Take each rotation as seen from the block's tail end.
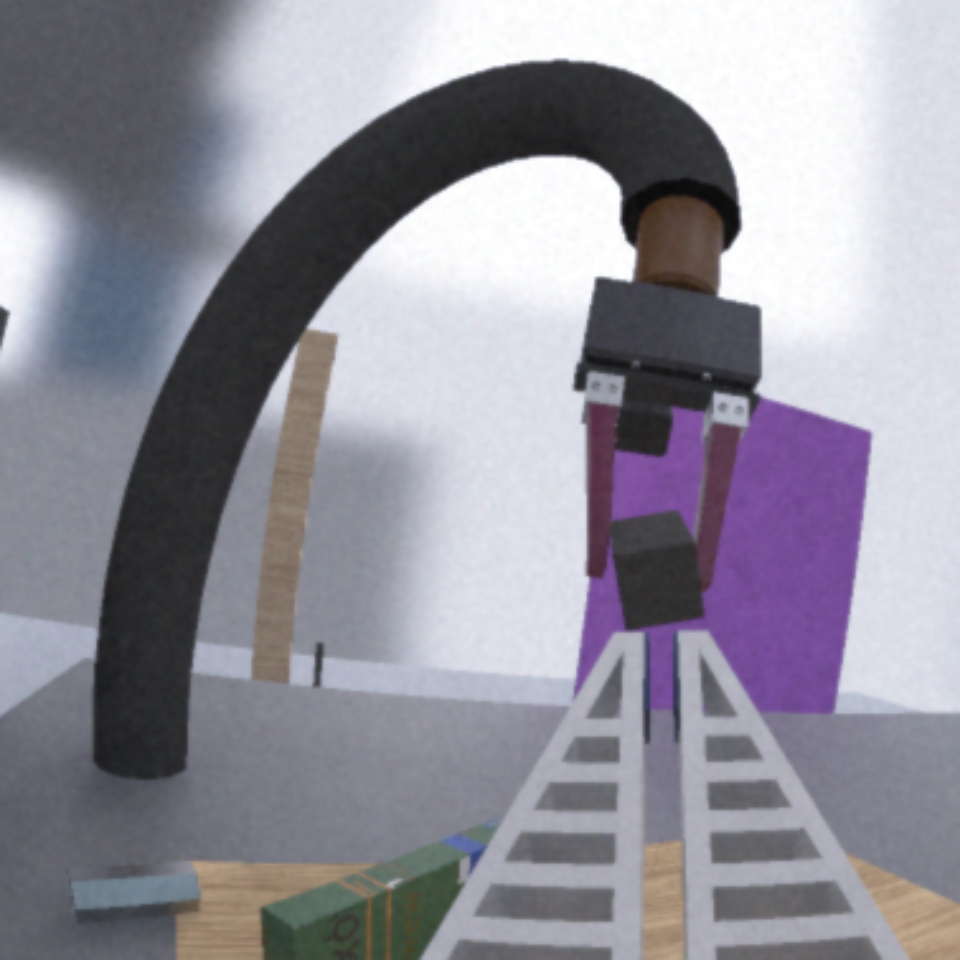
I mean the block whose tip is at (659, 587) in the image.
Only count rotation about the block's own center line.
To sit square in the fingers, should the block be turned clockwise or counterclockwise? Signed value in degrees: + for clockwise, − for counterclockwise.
-18
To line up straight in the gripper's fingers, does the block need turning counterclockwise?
Yes
